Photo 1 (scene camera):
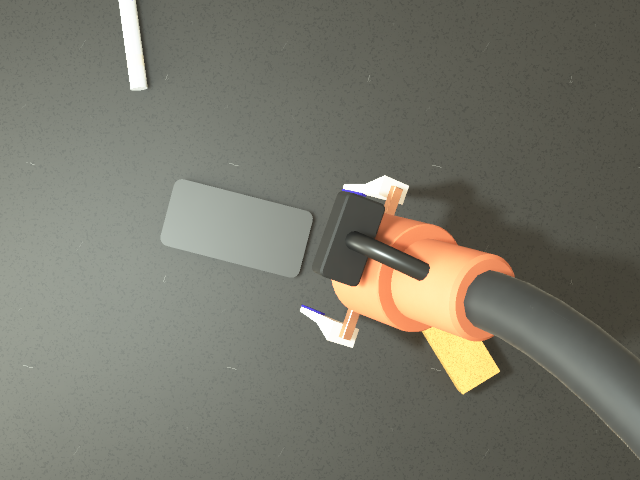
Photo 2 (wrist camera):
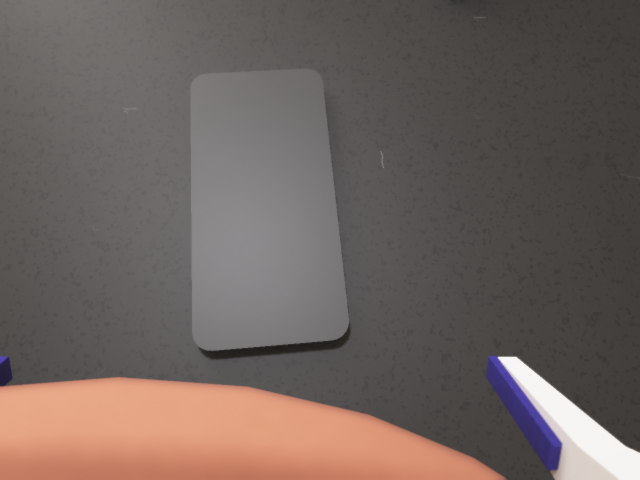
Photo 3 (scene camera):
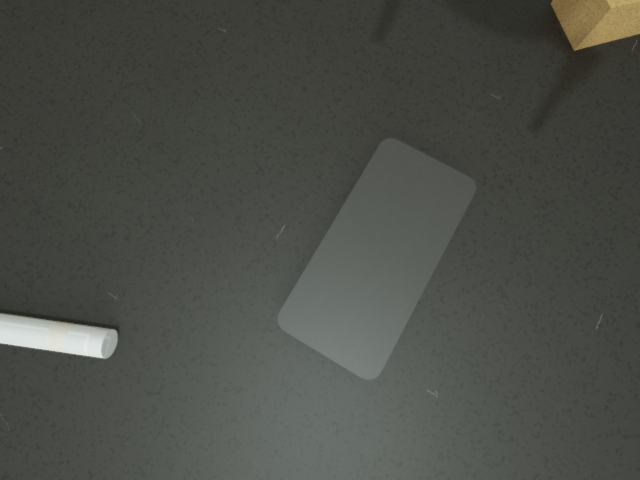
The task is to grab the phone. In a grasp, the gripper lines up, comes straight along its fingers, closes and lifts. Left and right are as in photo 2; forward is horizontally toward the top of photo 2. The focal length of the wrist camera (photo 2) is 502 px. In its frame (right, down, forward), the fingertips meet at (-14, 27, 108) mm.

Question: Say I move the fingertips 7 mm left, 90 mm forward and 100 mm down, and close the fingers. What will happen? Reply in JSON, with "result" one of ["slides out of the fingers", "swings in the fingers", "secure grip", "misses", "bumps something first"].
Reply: {"result": "secure grip"}

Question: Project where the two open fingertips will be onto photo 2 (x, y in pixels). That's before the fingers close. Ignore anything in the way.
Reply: (154, 185) and (375, 188)

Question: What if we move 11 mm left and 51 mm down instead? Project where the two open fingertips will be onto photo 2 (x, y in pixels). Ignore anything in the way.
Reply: (64, 381) and (395, 381)

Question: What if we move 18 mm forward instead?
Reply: (27, 286) and (478, 288)

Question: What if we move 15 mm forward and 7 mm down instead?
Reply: (40, 305) and (469, 306)

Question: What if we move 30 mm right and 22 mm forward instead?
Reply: (167, 266) and (602, 269)

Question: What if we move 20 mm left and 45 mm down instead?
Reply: (26, 380) and (370, 379)

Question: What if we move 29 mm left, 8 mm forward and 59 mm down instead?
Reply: (24, 356) and (336, 356)
